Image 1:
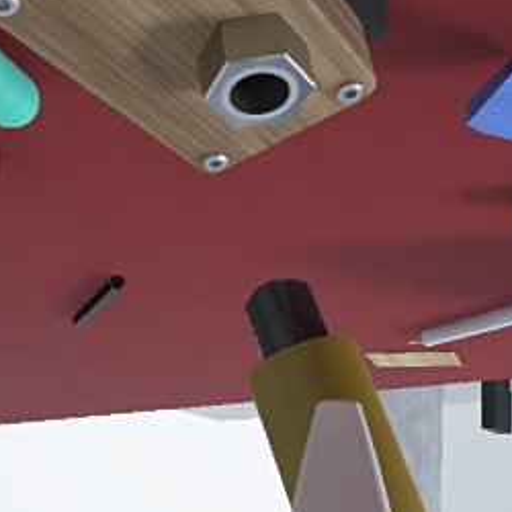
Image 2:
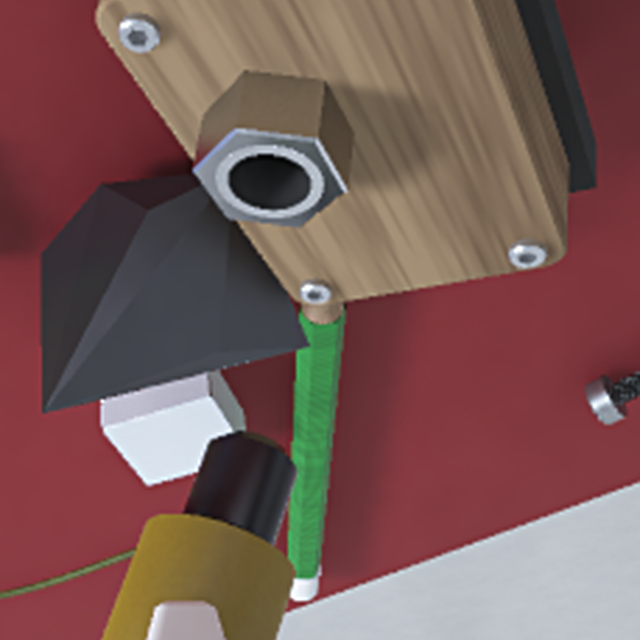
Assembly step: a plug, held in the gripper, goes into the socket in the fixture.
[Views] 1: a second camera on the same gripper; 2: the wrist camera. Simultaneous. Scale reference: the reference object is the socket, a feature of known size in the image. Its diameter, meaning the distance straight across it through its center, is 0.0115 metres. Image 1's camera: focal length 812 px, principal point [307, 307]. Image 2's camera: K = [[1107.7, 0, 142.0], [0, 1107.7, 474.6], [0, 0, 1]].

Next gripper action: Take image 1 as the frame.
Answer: Swing the plug's tail end 10.1 degrees left, pivoting on its tip. Shift the plug 0.0033 m right and 0.0005 m toward the camera. Then guide it straight in.
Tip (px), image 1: [274, 290]
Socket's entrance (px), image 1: [259, 94]
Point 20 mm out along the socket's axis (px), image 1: [275, 183]
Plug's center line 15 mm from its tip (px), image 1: [305, 370]
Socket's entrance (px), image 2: [269, 182]
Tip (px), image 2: [256, 448]
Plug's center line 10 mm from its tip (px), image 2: [230, 521]
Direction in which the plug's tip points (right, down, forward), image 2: [0.34, -0.86, 0.38]
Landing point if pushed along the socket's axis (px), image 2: [293, 182]
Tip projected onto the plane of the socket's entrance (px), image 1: [242, 99]
